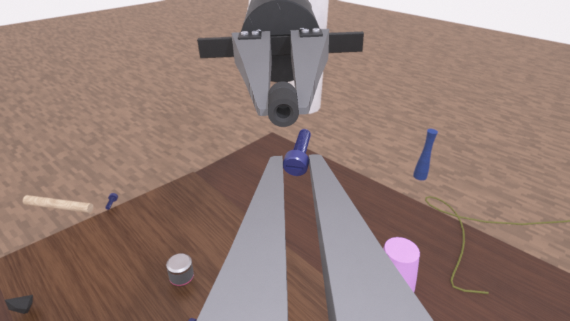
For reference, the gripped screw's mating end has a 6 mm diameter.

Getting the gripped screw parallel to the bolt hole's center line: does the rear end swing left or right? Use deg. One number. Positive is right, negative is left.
15.3

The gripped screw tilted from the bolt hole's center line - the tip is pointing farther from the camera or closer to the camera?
Closer

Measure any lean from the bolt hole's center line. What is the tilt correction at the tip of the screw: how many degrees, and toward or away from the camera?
8.7° away from the camera

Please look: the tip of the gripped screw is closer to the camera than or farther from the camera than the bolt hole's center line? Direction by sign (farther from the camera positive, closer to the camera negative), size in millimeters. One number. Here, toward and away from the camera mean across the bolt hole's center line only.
7

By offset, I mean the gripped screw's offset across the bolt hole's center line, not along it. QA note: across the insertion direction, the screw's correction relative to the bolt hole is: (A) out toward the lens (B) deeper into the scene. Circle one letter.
A

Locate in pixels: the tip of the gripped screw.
(305, 133)

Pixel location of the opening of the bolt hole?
(283, 113)

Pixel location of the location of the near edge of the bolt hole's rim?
(282, 106)

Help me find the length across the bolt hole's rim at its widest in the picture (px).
15 px

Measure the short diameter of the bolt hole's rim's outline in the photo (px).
13 px

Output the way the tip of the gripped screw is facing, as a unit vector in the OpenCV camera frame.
[0.23, -0.66, 0.72]

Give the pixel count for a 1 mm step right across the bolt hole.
2.0

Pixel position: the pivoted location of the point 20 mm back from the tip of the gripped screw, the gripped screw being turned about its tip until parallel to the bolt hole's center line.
(308, 155)

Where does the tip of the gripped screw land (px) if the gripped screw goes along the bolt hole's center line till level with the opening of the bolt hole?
(303, 122)

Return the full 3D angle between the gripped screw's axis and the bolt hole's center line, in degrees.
17.6°
